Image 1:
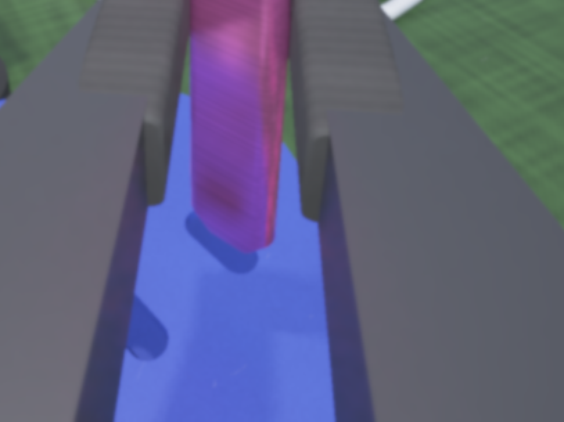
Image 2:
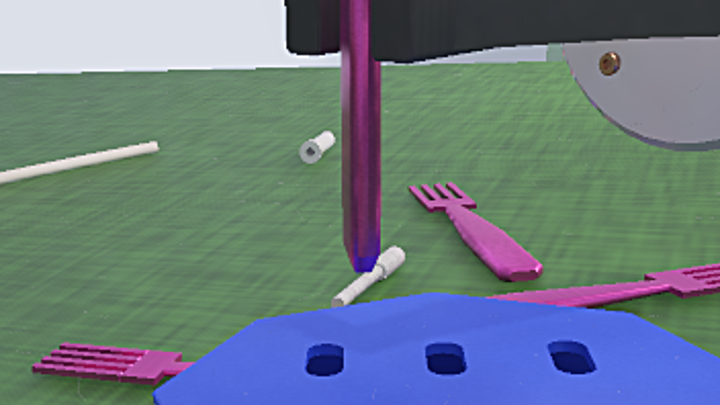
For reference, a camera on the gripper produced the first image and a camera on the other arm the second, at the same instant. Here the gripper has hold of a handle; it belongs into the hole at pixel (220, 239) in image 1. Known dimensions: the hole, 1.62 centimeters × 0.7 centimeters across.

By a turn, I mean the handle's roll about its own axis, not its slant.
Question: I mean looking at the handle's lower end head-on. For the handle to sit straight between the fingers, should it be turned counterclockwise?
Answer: no

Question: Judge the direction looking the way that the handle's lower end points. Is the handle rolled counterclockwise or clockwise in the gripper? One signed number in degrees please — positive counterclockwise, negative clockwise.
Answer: -31

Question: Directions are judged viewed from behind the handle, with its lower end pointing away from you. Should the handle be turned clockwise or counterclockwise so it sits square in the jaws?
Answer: counterclockwise
